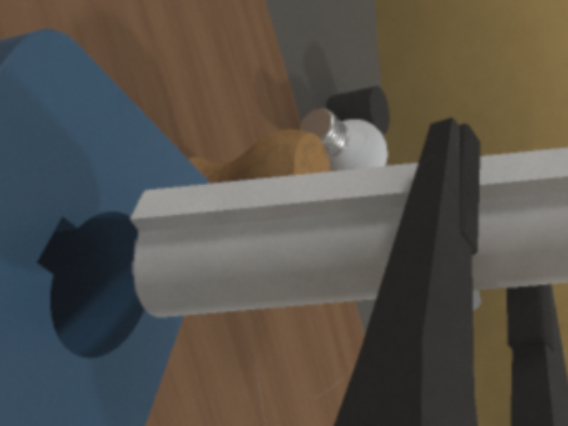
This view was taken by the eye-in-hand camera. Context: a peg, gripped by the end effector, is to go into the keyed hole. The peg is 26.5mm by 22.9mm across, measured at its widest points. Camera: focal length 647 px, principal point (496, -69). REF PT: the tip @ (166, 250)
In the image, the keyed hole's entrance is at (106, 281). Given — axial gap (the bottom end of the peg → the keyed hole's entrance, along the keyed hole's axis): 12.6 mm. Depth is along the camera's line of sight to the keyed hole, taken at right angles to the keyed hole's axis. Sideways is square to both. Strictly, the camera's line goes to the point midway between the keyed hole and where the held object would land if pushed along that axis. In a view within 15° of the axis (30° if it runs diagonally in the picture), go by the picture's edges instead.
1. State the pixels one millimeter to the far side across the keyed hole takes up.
4.0

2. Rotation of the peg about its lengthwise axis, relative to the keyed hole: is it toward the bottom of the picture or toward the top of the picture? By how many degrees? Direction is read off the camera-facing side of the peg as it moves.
up, 2.9°

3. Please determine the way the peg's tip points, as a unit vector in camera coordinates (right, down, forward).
[-0.99, 0.13, 0.08]

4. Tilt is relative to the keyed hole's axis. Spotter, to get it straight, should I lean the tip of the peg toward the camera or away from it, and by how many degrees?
Away from the camera, 6.6°

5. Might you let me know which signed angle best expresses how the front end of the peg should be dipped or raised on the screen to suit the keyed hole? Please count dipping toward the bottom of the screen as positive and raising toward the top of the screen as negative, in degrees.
+4.5°

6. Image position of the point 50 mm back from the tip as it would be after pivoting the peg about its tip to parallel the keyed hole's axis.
(402, 207)

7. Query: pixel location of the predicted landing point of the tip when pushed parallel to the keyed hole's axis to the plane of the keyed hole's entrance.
(111, 261)

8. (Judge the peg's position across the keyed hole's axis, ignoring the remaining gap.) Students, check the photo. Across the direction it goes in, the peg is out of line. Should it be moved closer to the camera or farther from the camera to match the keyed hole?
Closer

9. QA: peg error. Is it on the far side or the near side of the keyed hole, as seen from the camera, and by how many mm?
Far side, 1 mm
